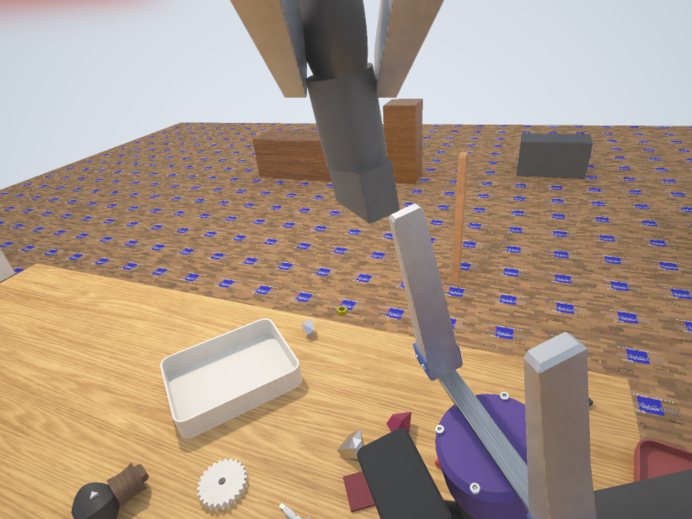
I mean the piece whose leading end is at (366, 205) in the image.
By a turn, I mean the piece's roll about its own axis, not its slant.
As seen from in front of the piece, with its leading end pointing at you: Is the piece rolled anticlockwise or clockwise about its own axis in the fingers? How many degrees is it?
26.7° clockwise
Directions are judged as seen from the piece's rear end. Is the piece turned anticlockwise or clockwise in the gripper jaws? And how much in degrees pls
26.7° anticlockwise
